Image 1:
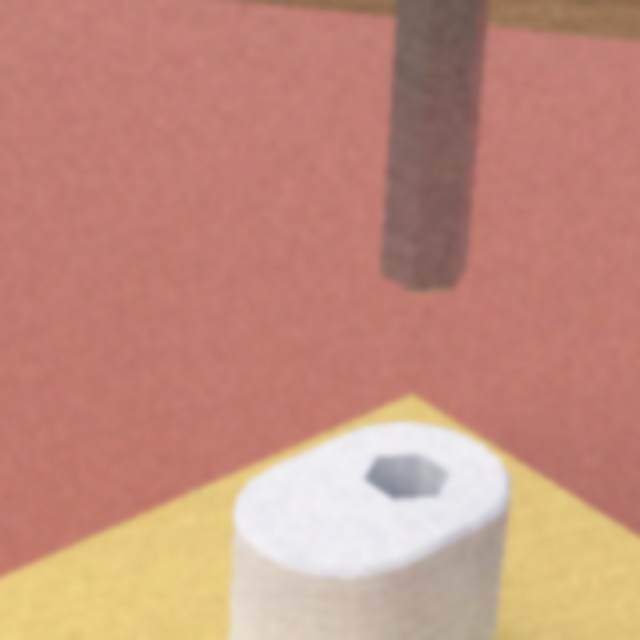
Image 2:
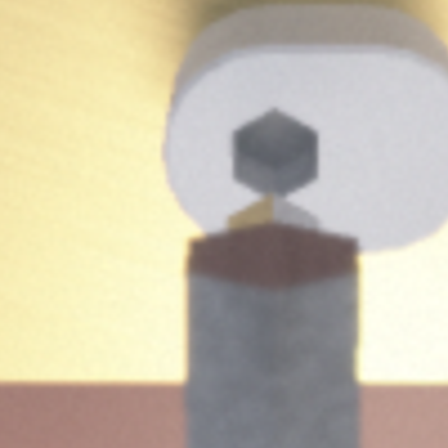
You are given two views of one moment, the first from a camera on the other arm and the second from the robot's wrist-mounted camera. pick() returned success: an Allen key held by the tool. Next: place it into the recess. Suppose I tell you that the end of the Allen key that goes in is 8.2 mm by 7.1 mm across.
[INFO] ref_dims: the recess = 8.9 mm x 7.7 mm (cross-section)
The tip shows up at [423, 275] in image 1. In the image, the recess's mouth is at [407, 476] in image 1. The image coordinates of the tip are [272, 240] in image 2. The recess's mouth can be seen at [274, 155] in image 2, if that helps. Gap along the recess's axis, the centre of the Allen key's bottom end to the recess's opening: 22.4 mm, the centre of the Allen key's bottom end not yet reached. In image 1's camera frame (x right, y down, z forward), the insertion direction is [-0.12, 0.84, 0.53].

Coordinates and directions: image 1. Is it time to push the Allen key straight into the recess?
Yes. It's lined up and straight, so push it straight in.

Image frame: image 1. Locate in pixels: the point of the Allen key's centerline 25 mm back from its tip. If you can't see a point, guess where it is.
[441, 25]

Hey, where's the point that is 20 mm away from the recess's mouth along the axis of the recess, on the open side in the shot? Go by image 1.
[421, 298]

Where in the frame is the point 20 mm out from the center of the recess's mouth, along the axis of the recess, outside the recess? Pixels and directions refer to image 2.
[273, 228]

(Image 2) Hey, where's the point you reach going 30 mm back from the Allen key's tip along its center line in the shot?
[272, 404]

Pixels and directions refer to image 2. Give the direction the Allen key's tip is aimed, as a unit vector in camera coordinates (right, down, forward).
[0.00, -0.32, 0.95]

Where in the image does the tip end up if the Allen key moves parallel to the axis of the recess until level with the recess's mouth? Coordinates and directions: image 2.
[274, 156]

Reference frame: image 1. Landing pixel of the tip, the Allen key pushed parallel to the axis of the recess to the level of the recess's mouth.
[406, 475]
